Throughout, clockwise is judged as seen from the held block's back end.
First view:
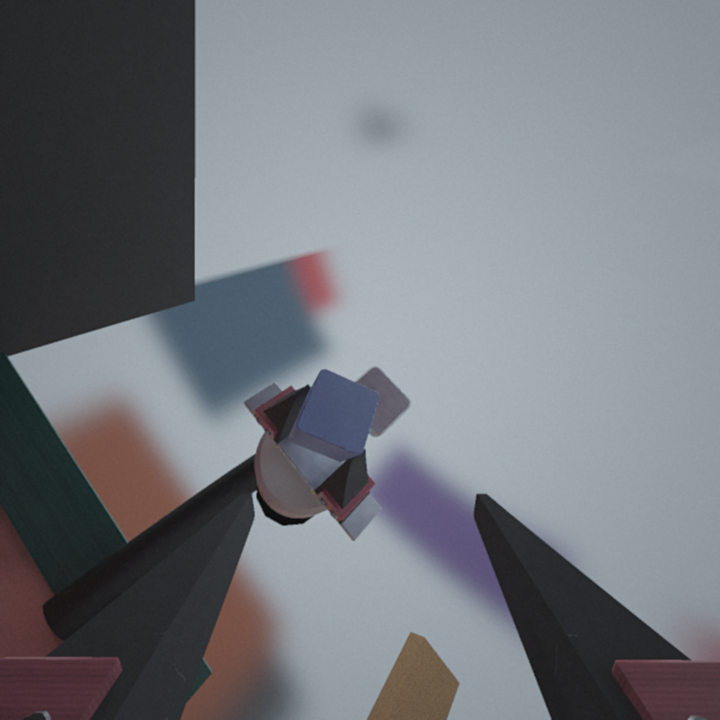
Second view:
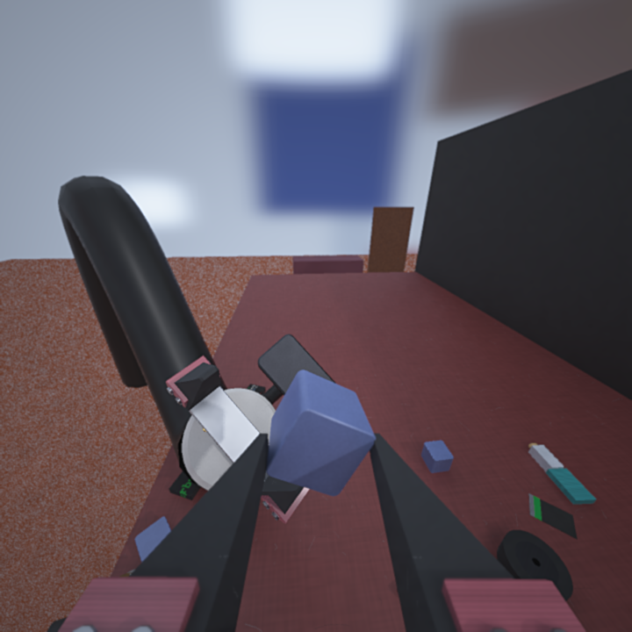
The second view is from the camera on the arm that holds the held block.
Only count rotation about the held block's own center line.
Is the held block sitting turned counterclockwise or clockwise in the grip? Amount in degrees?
clockwise, 29°

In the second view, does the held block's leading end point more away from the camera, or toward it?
away

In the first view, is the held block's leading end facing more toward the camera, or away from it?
toward
